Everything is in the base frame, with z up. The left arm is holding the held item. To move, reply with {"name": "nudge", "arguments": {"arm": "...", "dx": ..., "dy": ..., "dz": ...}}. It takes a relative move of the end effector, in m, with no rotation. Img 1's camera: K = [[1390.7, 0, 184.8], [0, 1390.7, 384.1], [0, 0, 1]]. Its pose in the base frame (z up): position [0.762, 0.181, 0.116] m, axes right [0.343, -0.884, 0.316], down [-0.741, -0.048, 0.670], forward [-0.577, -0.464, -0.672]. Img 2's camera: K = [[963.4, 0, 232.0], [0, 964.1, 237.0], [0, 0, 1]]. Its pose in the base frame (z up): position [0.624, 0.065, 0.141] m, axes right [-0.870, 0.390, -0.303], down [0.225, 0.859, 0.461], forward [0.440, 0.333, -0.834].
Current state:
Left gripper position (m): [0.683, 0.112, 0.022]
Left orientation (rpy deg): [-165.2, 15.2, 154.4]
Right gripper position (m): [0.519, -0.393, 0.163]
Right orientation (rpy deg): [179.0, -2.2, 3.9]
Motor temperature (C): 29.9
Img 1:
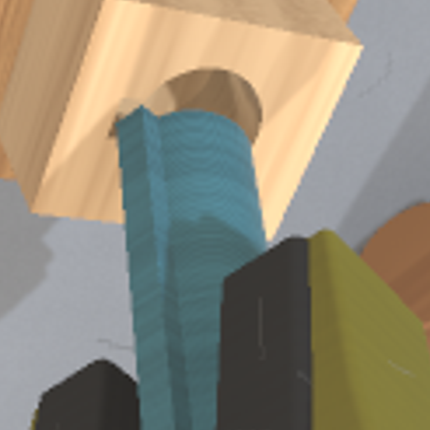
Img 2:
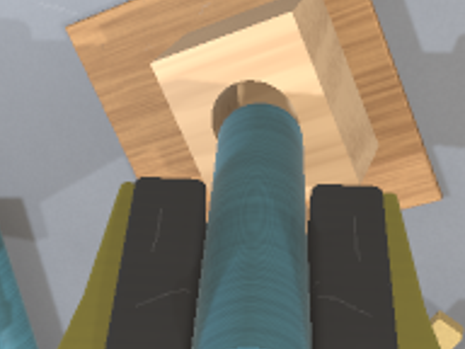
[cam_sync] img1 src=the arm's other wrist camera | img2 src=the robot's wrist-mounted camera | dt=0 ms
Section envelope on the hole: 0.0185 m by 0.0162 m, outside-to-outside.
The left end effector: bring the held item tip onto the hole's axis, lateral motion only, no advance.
{"name": "nudge", "arguments": {"arm": "left", "dx": 0.002, "dy": -0.002, "dz": 0.000}}
